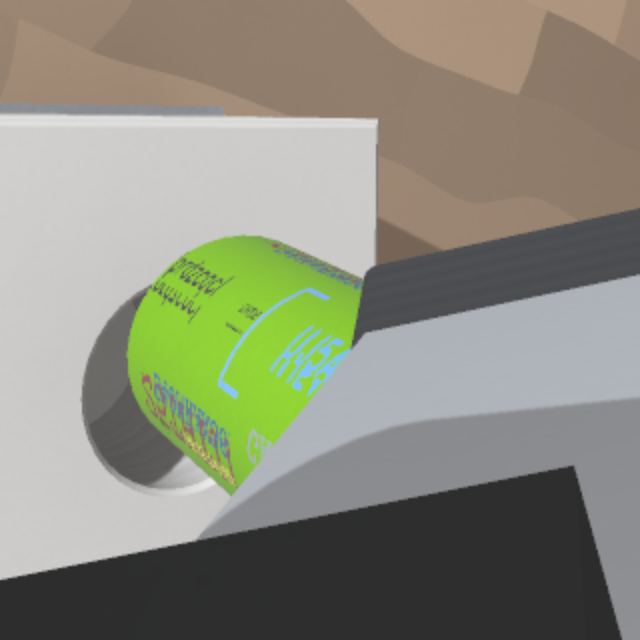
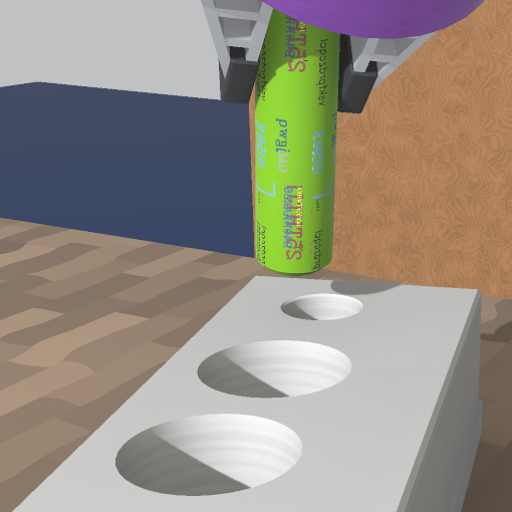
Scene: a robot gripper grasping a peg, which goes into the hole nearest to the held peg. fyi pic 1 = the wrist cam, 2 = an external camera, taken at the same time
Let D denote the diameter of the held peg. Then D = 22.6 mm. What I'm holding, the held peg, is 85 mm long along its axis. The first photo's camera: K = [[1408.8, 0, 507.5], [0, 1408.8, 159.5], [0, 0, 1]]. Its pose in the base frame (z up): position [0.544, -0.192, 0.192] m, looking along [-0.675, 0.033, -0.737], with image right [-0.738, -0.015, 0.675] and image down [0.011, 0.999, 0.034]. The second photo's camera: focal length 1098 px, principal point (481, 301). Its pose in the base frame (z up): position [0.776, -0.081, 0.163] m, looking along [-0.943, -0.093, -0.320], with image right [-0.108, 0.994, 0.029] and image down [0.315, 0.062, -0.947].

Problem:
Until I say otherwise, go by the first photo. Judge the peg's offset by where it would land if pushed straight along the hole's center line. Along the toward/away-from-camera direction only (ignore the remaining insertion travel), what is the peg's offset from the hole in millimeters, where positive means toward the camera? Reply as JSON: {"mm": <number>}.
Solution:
{"mm": 5.8}
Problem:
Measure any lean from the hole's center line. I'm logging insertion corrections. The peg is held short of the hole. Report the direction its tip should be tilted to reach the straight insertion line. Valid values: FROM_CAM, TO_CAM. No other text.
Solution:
TO_CAM
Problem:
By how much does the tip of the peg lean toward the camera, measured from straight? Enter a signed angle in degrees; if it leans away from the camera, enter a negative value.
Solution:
-8°
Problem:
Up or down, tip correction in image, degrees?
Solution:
Down 8°
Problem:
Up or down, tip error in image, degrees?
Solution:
Up 8°
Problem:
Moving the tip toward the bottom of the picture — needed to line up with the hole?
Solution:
yes
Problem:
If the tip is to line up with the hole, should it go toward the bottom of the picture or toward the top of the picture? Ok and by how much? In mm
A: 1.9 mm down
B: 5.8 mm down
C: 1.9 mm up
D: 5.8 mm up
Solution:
B
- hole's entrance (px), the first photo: (186, 385)
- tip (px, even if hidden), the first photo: (230, 340)
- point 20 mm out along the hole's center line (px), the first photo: (285, 415)
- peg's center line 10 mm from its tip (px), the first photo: (267, 364)
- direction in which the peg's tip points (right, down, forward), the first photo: [-0.52, -0.13, 0.84]
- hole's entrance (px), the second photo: (322, 306)
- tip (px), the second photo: (294, 261)
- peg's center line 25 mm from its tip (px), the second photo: (295, 184)
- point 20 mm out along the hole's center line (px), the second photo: (321, 243)
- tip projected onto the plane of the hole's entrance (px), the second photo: (295, 308)
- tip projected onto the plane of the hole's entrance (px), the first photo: (158, 322)
